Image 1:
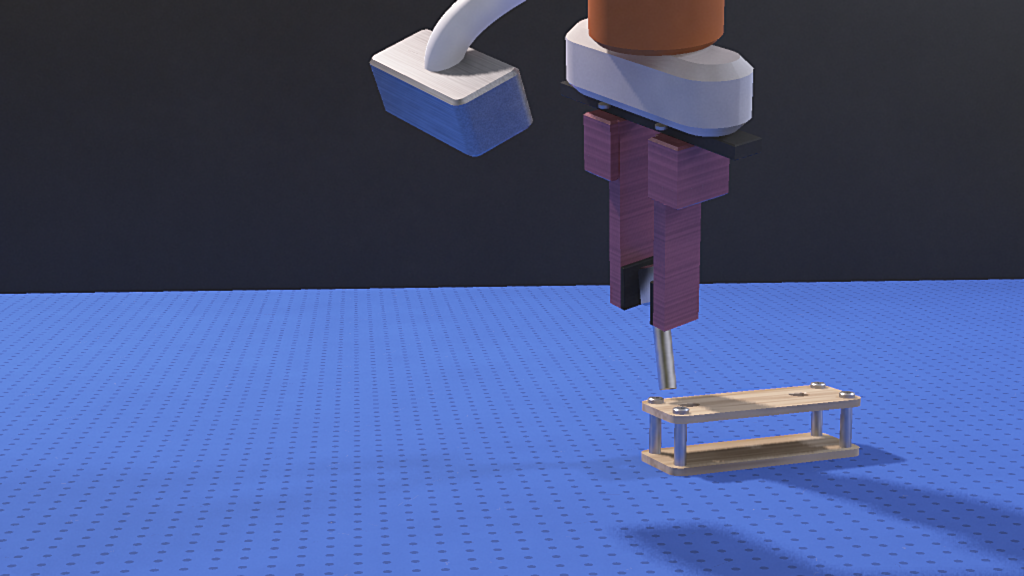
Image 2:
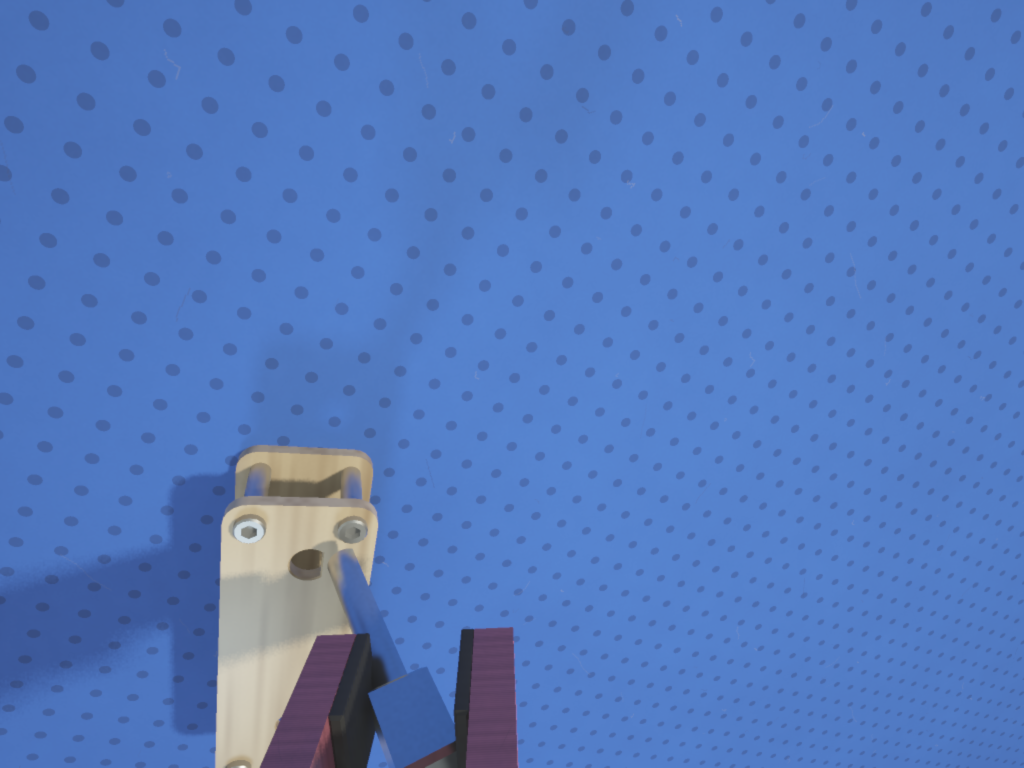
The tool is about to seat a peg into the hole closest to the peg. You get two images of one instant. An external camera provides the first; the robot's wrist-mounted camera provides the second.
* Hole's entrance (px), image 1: [688, 404]
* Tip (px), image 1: [668, 389]
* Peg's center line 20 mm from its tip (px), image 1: [663, 340]
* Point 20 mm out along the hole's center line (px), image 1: [689, 355]
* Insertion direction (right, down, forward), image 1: [0.00, 0.99, 0.14]
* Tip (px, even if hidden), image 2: [344, 560]
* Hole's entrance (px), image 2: [309, 564]
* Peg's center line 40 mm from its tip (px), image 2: [408, 717]
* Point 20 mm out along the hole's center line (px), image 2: [305, 634]
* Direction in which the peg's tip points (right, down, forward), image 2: [-0.48, -0.45, 0.75]
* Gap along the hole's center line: 5.2 mm
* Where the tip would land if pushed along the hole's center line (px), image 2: [343, 545]
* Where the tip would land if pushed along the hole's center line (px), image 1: [667, 402]
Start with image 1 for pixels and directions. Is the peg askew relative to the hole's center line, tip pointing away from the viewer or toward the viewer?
Toward
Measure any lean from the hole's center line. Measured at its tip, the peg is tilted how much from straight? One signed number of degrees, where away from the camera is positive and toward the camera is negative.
-13°
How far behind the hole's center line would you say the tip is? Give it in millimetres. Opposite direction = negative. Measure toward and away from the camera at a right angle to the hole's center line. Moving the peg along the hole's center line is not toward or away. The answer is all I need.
3.4
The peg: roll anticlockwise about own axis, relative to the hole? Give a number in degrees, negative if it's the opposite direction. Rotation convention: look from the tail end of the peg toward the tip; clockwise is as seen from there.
14
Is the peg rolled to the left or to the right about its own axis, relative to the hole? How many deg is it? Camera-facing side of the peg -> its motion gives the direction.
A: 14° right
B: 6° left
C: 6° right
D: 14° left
A
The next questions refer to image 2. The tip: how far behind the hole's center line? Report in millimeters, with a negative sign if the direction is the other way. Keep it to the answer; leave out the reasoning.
-5.2
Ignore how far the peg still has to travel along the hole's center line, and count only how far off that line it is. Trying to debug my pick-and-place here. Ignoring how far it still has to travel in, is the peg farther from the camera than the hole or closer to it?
Closer
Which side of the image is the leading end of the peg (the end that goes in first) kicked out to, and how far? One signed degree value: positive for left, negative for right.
15°
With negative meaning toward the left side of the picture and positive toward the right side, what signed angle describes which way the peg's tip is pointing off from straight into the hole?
-15°
